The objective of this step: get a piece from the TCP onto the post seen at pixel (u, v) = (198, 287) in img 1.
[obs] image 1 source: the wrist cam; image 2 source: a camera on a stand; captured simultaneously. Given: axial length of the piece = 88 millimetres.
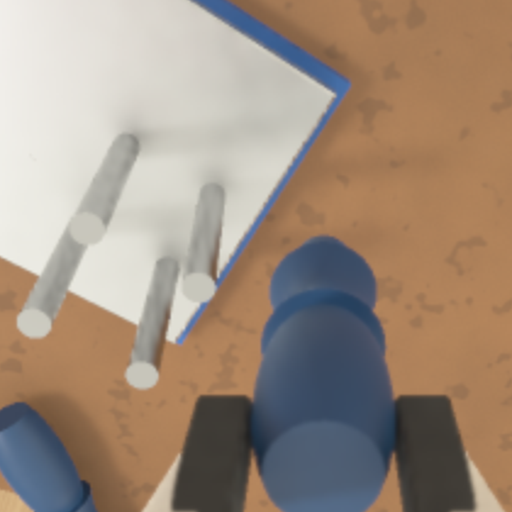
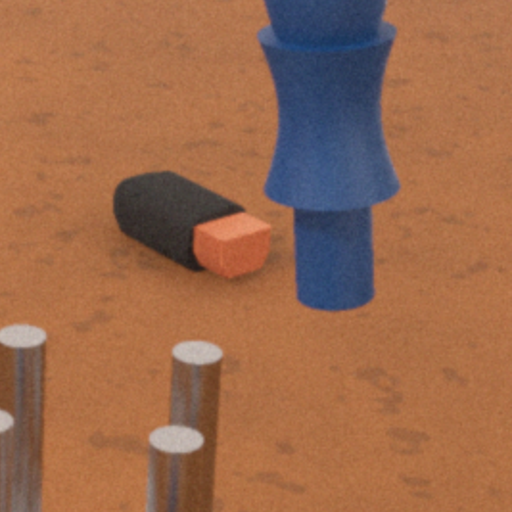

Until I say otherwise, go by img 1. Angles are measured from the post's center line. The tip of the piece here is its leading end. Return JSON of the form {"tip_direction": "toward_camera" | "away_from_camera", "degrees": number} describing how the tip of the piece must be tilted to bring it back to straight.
{"tip_direction": "toward_camera", "degrees": 5}
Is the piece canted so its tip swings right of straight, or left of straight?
Right
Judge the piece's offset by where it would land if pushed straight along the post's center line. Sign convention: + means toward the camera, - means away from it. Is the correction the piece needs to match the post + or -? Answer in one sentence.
The correction is -.
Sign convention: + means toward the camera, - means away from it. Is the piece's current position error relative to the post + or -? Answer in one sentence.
The error is +.
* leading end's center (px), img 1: [323, 262]
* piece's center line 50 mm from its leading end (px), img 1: [323, 354]
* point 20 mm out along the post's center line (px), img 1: [192, 329]
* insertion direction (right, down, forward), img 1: [-0.06, -0.47, 0.88]
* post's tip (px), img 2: [197, 352]
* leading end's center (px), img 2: [335, 296]
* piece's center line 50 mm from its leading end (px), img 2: [326, 13]
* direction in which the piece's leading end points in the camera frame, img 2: [0.05, 0.95, 0.31]
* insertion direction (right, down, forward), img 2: [-0.05, 0.93, 0.36]
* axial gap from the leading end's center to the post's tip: 0.0018 m
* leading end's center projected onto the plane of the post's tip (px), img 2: [334, 306]
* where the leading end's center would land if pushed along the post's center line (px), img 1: [322, 258]
